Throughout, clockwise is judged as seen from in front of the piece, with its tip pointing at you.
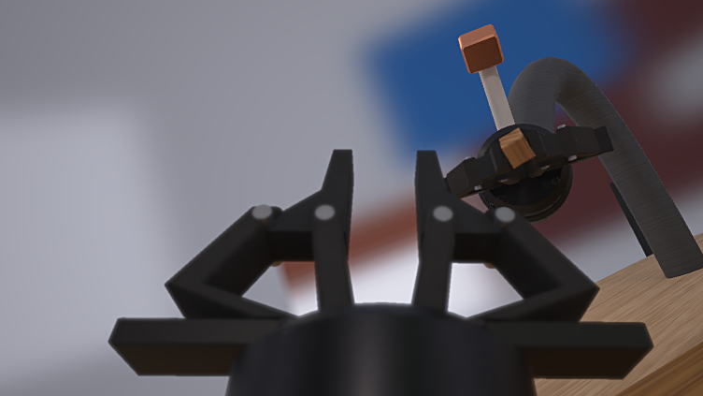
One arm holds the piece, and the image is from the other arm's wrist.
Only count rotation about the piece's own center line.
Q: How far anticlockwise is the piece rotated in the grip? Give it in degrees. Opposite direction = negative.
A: 13.1
